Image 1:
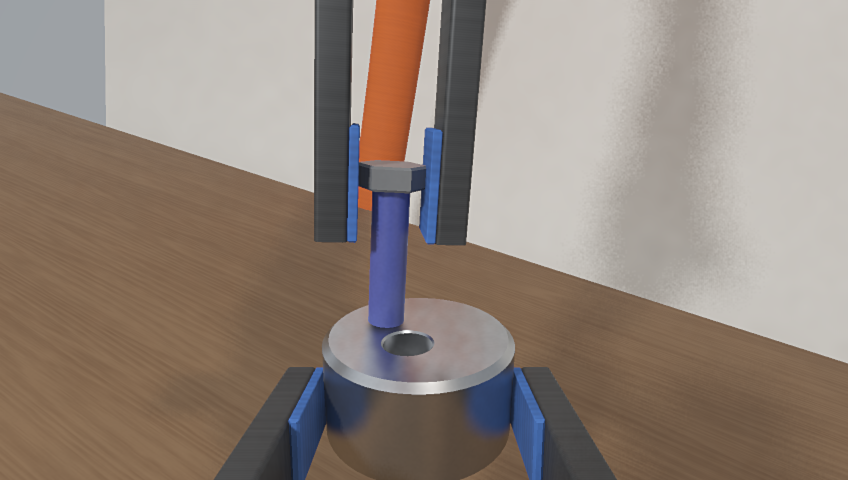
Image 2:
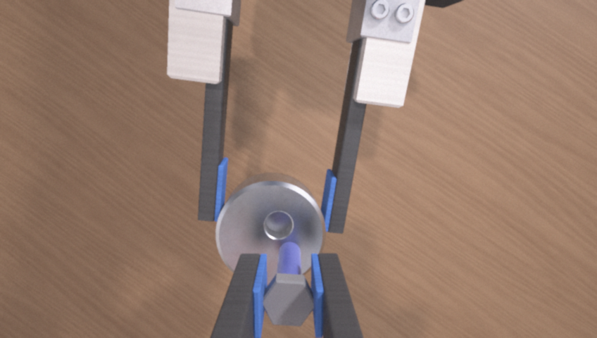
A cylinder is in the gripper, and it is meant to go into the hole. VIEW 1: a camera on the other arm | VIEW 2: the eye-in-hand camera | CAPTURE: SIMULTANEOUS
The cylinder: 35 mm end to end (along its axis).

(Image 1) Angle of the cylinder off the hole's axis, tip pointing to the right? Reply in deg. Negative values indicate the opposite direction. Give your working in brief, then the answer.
Tip at [386, 320]
30 mm back along its center line: [391, 187]
If it were straight, that would be at [383, 187]
The difference has a component of 7.8 px to the right
At about 4.83 px/mm, that's 7.8 / 4.83 = 1.6 mm
Its rear end leans asin(1.6 / 30) = 3° that way, so its tip points to the left
=> -3
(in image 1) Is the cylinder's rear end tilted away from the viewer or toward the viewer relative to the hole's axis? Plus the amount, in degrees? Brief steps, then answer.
If it were straight, the cylinder would be seen about 64° from end-on
It's seen about 66° from end-on
Its rear end leans 66 - 64 = 2° away from the viewer, so its tip points toward the viewer
=> 2° away
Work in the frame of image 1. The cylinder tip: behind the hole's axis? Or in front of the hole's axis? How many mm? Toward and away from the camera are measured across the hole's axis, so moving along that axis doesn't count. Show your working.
Image 1: tip at [386, 320], hole at [407, 342]
Image 2: tip at [289, 252], hole at [278, 225]
Let g be the gap along the axis, d the offset away from image 1's camera, and s the offset to the right in image 1
s ≈ -4.6 mm
In image 1 it looks 5.0 mm out along the axis: 0.88 g + 0.47 d + 0.01 s = 5.0
In image 2 it looks 10.0 mm out along the axis: 0.3 g + 0.95 d - 0.1 s = 10.0
Solving: g = 0.4 mm, d = 9.9 mm
=> 9.9 mm behind
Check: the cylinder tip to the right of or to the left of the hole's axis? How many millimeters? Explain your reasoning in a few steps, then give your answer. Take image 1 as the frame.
Tip at [386, 320], hole at [407, 342]
Gap along the axis ≈ 0.4 mm
Pushed straight in, it lands at [386, 321]
Its miss has a component of 21.5 px to the left
Scale that way ≈ 4.66 px/mm
Offset = 21.5 / 4.66 = 4.6 mm
=> 4.6 mm left
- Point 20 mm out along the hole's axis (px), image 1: [407, 249]
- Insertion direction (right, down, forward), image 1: [-0.01, 0.96, 0.28]
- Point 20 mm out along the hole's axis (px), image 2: [279, 245]
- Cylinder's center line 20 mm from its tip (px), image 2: [289, 278]
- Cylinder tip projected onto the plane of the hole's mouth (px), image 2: [289, 251]
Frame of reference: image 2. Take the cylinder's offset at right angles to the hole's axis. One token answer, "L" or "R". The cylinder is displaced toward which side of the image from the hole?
R
